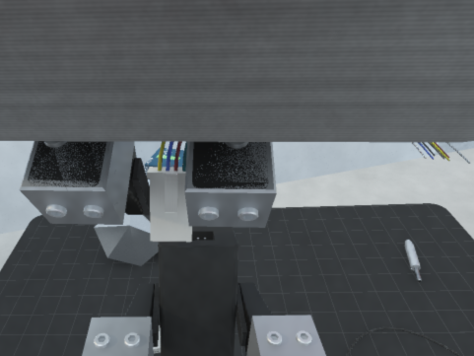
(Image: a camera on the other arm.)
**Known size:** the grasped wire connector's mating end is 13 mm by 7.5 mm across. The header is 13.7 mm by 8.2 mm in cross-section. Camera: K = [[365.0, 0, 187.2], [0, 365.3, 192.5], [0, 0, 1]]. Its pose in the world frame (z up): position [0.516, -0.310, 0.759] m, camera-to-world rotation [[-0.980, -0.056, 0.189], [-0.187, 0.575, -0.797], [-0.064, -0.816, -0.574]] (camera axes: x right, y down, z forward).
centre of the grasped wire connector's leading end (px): (171, 237)
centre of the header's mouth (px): (194, 235)
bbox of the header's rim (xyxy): [175, 231, 215, 240]
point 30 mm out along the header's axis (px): (195, 152)
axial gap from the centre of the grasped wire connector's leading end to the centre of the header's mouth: 4.1 mm
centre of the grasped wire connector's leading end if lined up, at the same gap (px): (194, 224)
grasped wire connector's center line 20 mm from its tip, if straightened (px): (170, 177)
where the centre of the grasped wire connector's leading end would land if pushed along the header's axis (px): (171, 248)
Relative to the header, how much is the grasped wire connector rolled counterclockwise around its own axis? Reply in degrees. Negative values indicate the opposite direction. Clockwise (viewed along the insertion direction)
-0.9
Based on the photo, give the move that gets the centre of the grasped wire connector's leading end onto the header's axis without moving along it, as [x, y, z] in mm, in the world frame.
[-5.5, -11.6, -4.0]
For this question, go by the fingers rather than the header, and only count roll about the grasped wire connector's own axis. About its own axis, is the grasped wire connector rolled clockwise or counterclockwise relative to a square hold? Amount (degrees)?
counterclockwise, 4.2°
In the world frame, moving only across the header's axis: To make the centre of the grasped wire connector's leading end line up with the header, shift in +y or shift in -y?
-y
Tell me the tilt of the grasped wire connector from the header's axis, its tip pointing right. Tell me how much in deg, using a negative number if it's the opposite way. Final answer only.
-1.0
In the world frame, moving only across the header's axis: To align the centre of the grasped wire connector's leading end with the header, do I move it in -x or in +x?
-x
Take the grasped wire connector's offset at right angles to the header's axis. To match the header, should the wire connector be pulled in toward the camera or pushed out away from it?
Pushed out
